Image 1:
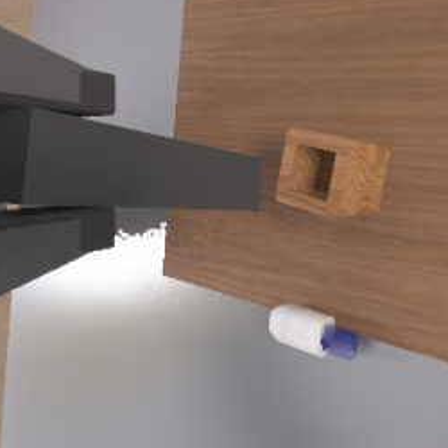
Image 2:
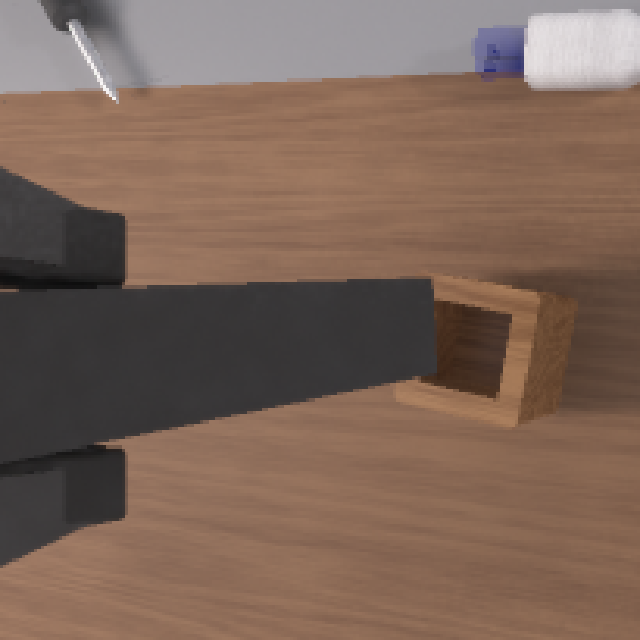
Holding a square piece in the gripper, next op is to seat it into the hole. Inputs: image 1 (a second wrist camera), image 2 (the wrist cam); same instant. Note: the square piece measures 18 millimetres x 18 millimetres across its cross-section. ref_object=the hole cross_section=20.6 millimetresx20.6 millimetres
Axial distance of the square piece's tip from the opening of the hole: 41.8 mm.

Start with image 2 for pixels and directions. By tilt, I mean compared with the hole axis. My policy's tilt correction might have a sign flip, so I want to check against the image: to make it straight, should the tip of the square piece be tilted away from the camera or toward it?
The tip should be tilted away from the camera.

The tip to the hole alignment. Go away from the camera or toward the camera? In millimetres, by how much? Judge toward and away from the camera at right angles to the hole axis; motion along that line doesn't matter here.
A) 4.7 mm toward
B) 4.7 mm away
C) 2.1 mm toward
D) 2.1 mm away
D

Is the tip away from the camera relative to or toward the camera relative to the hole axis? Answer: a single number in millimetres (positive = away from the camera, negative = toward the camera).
-2.1

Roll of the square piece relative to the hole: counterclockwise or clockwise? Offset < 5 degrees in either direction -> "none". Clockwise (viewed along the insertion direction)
counterclockwise

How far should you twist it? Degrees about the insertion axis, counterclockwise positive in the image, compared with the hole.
-12

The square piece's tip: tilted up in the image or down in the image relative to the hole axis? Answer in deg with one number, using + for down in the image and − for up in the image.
-4
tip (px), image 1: x=237, y=183
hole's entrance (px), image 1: x=311, y=171
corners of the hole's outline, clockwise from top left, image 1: x=296, y=143, x=336, y=152, x=326, y=201, x=287, y=189
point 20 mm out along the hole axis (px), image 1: x=281, y=170
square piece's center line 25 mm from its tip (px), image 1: x=192, y=178
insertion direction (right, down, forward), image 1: [0.55, 0.04, 0.83]
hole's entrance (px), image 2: x=465, y=348
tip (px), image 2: x=395, y=326
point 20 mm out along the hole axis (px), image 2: x=431, y=350
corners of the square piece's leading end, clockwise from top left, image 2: x=356, y=280, x=432, y=277, x=437, y=373, x=361, y=372
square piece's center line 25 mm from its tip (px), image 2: x=307, y=336
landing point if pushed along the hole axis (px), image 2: x=472, y=327
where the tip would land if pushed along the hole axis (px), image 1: x=307, y=183
